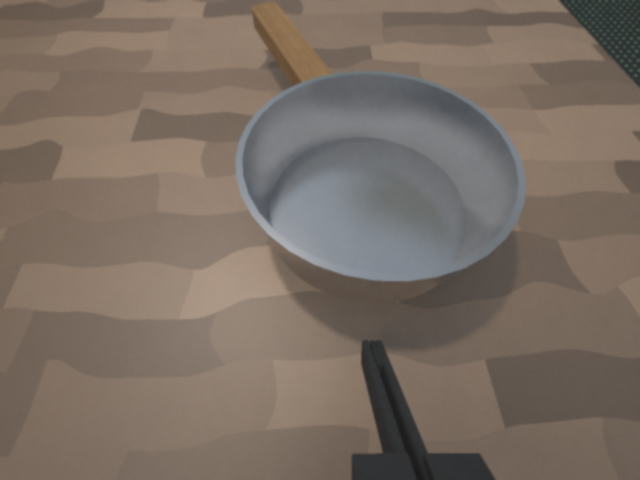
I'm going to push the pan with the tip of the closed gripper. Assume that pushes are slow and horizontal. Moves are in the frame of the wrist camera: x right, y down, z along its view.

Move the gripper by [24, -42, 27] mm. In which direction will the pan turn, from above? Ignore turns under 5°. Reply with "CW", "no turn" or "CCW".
CCW

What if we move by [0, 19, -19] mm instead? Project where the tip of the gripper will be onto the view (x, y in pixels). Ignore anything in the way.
[379, 421]

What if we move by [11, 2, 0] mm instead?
[395, 358]

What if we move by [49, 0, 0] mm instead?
[481, 353]

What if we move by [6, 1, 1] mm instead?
[383, 354]
